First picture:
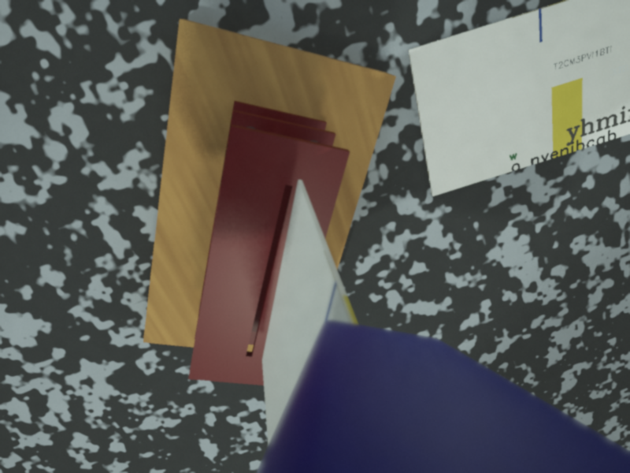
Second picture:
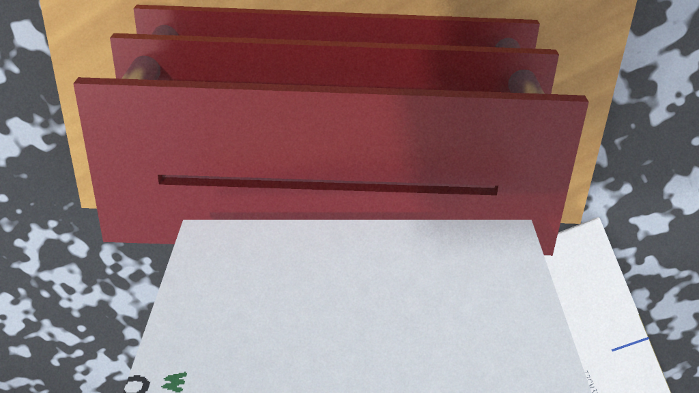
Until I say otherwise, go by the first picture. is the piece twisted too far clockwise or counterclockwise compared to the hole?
counterclockwise
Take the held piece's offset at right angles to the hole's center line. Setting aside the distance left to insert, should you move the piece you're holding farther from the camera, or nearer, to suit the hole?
Farther
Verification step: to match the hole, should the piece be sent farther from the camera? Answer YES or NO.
YES
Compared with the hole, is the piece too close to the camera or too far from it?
Too close
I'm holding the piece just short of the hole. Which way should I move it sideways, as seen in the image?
Left.
